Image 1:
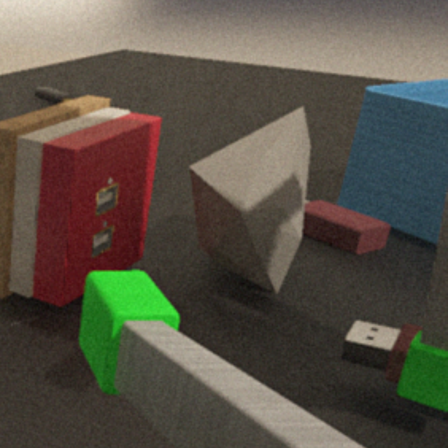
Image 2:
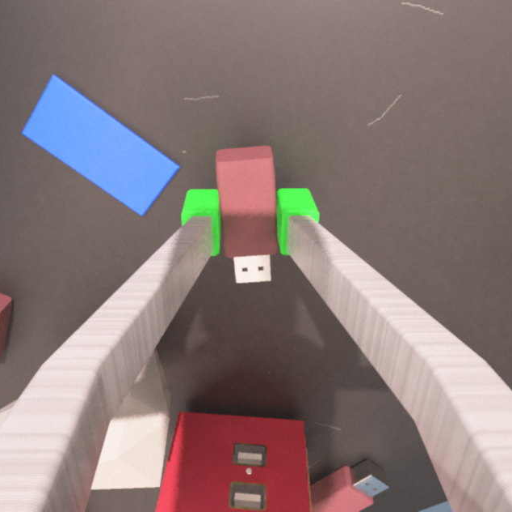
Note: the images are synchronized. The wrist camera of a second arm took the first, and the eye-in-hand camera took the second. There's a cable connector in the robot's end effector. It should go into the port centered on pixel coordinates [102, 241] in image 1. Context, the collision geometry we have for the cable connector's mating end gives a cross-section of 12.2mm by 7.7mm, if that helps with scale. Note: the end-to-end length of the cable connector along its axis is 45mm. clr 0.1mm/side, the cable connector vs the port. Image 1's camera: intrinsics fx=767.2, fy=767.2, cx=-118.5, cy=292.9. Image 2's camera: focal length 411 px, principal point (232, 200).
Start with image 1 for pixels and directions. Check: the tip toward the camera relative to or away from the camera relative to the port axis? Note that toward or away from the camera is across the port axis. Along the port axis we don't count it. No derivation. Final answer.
away

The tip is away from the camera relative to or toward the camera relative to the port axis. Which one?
away

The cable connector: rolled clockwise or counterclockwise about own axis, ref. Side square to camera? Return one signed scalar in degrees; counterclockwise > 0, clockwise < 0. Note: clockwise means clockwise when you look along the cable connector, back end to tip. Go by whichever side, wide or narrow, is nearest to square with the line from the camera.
31

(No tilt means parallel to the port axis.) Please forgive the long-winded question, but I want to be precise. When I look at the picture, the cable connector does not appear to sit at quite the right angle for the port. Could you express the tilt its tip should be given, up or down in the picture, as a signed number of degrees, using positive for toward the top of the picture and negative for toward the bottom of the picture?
+4°
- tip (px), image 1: (348, 340)
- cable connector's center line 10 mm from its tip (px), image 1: (387, 349)
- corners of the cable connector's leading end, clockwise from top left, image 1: (355, 319), (351, 341), (340, 360), (344, 338)
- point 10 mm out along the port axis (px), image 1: (127, 248)
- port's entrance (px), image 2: (249, 454)
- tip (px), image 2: (253, 275)
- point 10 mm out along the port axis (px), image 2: (249, 438)
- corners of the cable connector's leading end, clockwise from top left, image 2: (235, 269), (269, 267), (271, 281), (236, 283)
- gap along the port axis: 83.2 mm
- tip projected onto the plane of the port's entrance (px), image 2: (251, 435)
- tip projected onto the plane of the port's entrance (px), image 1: (99, 263)

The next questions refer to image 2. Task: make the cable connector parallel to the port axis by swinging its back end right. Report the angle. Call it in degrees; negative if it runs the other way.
4

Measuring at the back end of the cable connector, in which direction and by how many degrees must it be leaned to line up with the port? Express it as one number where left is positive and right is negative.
-4°

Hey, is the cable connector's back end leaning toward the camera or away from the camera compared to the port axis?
toward

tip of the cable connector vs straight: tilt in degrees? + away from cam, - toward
+3°
